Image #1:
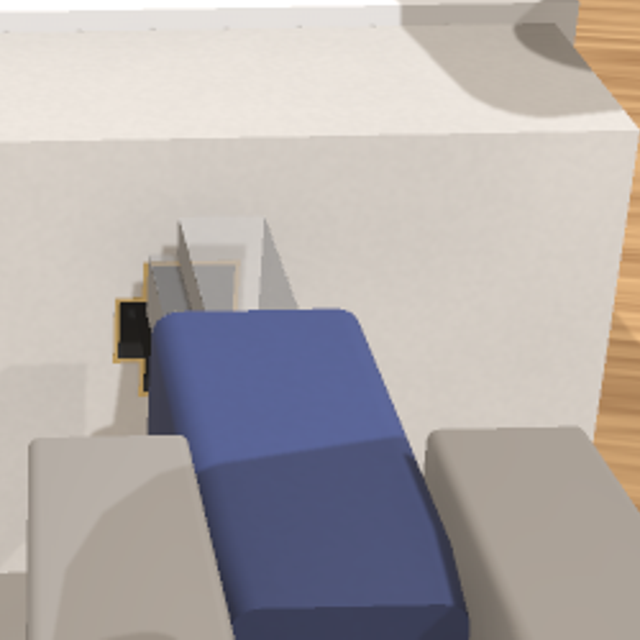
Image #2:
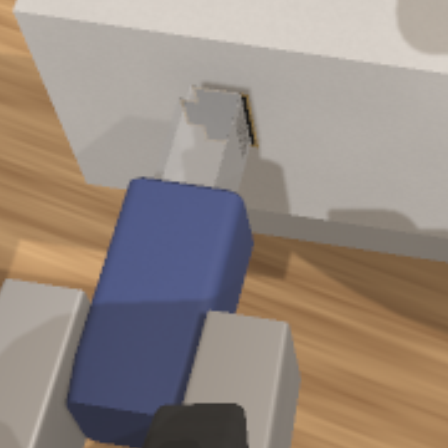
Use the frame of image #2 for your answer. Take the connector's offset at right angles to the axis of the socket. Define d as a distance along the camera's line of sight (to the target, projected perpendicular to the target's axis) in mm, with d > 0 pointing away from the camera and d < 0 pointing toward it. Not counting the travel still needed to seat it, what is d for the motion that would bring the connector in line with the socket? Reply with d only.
7
